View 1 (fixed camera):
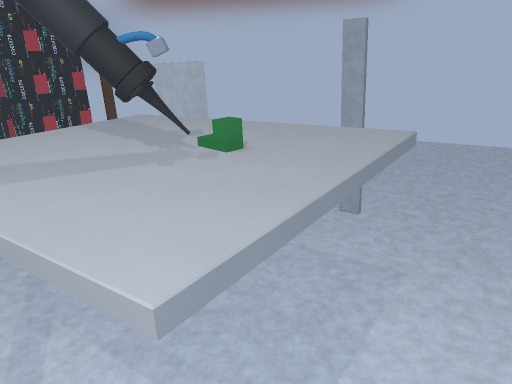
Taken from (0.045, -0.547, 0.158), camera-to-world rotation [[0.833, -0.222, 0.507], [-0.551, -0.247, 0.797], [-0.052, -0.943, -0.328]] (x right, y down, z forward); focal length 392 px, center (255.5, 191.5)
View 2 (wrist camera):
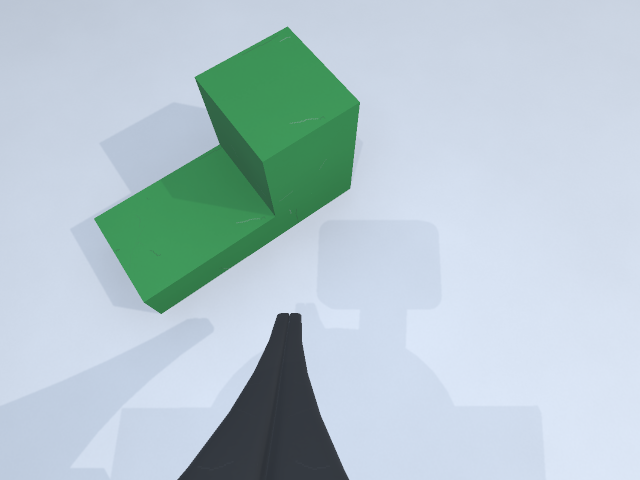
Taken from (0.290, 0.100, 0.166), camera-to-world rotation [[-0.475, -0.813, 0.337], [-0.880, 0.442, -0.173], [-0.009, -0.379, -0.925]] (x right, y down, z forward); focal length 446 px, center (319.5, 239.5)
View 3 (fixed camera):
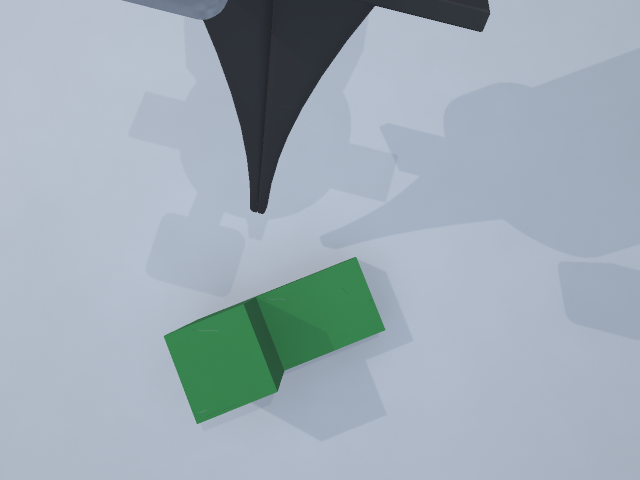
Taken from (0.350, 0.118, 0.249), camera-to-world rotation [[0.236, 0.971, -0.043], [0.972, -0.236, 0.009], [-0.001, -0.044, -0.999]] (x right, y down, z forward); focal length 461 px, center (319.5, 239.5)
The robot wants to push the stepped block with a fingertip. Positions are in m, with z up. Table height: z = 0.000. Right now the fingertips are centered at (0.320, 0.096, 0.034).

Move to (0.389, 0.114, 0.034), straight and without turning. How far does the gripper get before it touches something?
All the way

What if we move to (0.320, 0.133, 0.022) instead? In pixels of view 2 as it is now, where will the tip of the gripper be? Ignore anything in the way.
(186, 384)
